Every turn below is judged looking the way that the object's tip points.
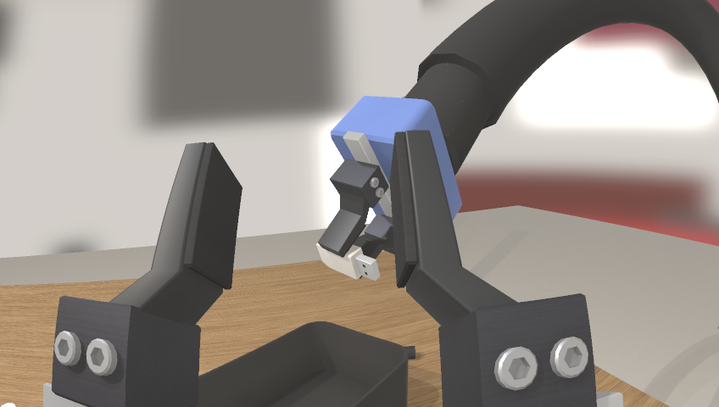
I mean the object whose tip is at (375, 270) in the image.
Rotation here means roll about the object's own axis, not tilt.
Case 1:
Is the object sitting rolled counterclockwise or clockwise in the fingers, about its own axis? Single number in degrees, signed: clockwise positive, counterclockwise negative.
-20
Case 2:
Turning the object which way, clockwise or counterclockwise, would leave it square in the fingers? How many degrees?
clockwise, 20 degrees
